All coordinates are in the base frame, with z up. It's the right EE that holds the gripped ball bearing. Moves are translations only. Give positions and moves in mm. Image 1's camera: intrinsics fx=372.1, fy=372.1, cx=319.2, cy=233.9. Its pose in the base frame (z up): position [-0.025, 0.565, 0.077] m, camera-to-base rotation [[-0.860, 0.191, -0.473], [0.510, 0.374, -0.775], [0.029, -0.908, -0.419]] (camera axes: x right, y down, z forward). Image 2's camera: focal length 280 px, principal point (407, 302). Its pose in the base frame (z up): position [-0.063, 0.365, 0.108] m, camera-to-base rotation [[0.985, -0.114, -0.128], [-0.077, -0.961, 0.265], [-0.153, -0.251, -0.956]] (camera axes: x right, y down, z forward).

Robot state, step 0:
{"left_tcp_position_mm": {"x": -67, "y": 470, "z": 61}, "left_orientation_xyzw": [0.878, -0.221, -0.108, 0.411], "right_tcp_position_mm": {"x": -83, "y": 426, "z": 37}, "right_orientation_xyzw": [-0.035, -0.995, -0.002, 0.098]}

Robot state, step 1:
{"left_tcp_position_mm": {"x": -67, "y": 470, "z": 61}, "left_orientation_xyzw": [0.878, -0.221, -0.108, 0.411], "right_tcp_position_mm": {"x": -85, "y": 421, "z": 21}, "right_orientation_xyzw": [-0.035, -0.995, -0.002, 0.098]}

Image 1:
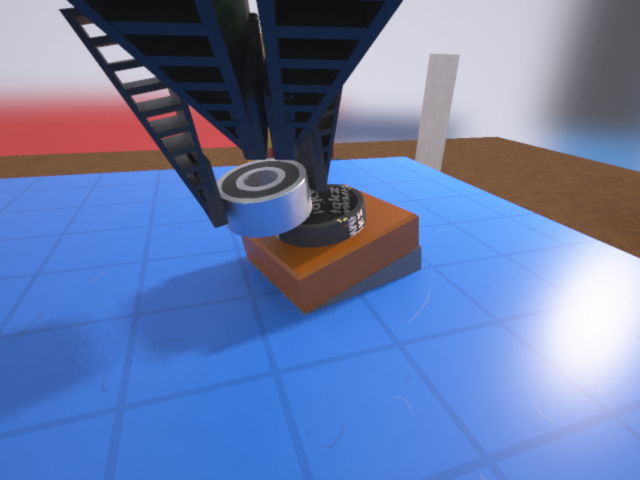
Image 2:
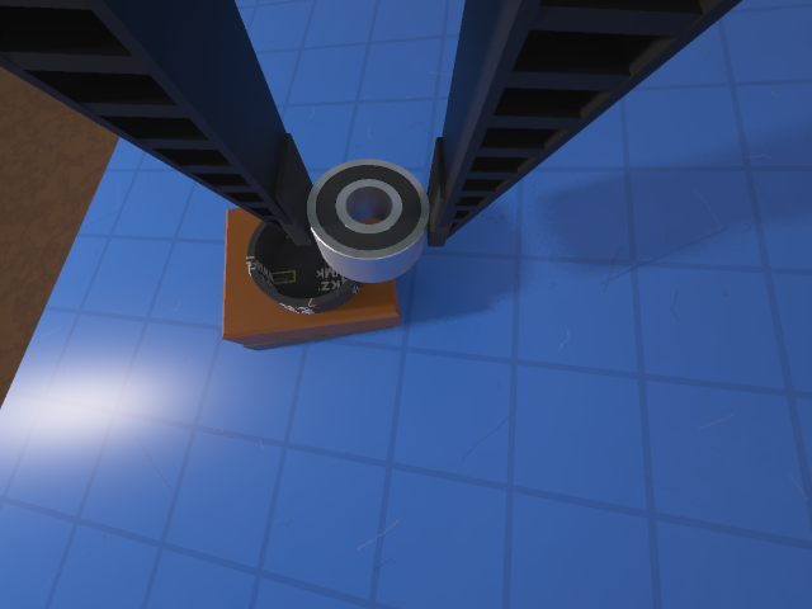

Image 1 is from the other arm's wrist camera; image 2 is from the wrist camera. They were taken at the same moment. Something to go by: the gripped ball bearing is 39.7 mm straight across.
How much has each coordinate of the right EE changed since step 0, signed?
{"x": -2, "y": -5, "z": -16}

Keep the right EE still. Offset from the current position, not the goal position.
{"x": 0, "y": 0, "z": 0}

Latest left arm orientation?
[0.878, -0.221, -0.108, 0.411]
